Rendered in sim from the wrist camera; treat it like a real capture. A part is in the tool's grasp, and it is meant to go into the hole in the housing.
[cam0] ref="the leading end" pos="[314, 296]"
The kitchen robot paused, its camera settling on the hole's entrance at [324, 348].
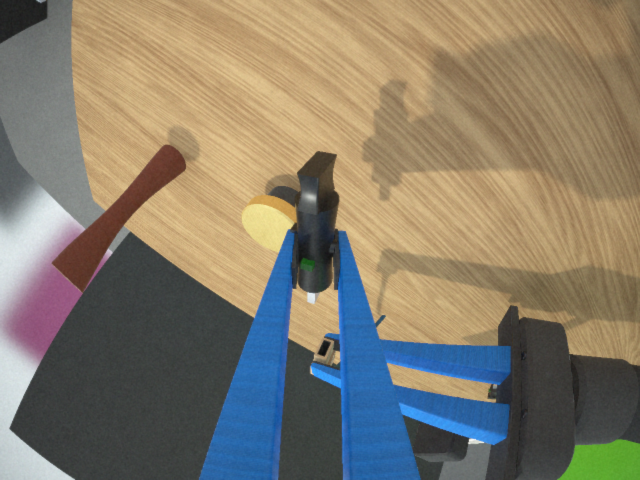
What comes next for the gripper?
Twist the part 2° clockwise, as seen from its back end. Shift the part 6 mm to the right and 4 mm toward the viewer. Then push it straight in.
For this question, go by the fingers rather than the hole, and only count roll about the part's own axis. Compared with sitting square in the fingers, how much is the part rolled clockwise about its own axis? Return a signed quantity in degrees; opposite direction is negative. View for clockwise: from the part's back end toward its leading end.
19
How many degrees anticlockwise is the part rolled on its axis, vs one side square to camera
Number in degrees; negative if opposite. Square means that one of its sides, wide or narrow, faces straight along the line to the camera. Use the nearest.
-19
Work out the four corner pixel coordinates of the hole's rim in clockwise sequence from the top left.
[324, 340], [330, 342], [324, 356], [317, 353]
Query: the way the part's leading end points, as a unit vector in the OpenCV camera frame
[-0.03, 0.76, 0.65]
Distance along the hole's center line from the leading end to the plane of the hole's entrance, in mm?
41 mm
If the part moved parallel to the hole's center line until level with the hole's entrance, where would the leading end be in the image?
[313, 341]
